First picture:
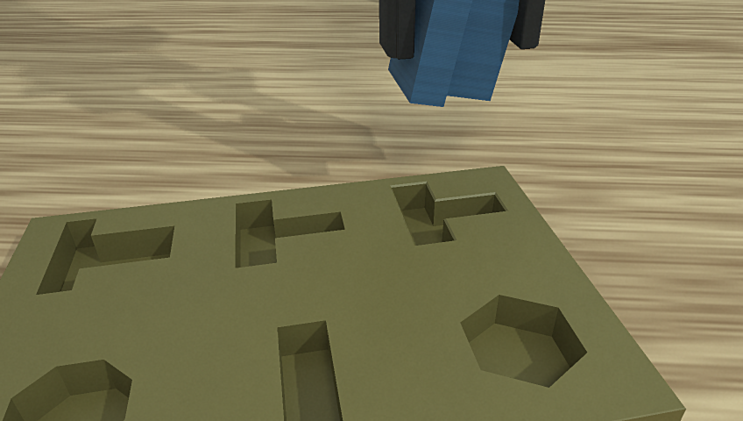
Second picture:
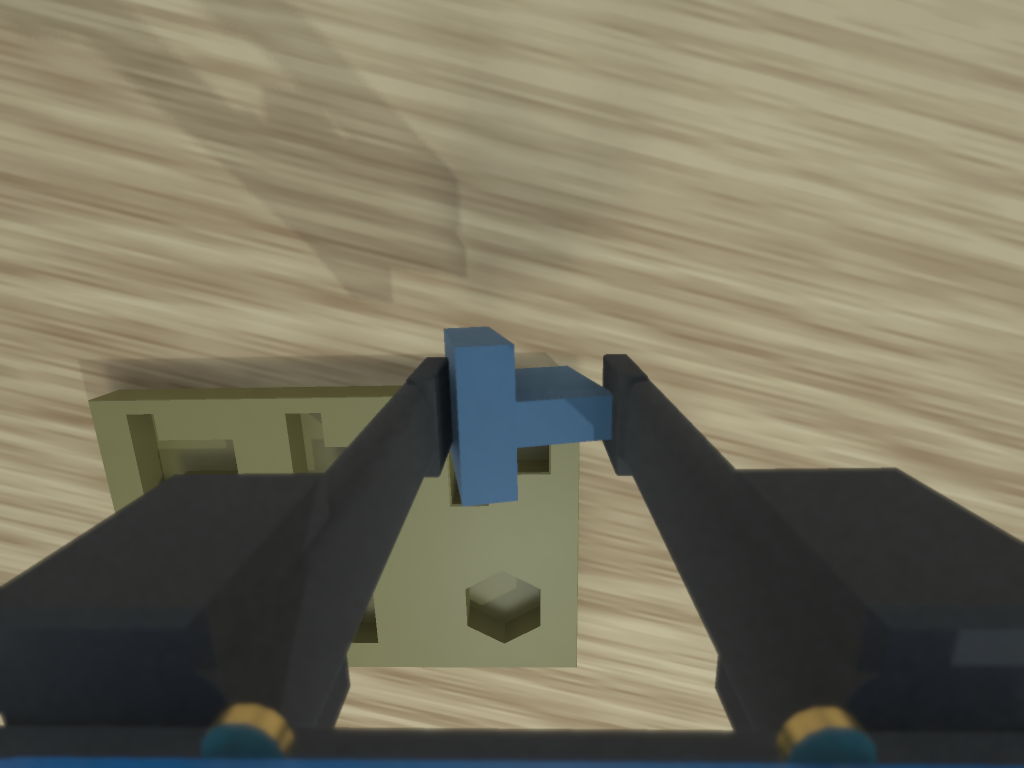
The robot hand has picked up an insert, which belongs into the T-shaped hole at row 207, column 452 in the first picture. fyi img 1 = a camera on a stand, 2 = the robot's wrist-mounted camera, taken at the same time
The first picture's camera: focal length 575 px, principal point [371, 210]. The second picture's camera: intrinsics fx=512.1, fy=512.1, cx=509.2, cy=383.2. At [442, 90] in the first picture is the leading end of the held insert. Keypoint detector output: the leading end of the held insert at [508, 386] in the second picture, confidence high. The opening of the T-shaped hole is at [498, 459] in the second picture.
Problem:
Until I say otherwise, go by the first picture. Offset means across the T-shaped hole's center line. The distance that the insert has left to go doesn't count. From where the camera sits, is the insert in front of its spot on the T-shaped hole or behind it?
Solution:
behind
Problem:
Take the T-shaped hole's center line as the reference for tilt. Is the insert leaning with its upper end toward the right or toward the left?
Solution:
Its upper end is leaning toward the right.
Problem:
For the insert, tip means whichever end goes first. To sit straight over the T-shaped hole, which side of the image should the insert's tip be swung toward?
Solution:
Right
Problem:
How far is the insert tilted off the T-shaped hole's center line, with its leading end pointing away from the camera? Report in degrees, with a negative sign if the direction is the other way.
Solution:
-6.0
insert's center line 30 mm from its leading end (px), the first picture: [463, 12]
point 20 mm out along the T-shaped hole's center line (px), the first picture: [455, 160]
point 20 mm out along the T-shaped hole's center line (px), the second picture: [496, 482]
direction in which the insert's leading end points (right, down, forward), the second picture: [-0.19, -0.21, 0.96]
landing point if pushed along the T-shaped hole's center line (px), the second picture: [510, 364]
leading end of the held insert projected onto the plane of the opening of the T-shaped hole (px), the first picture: [438, 158]
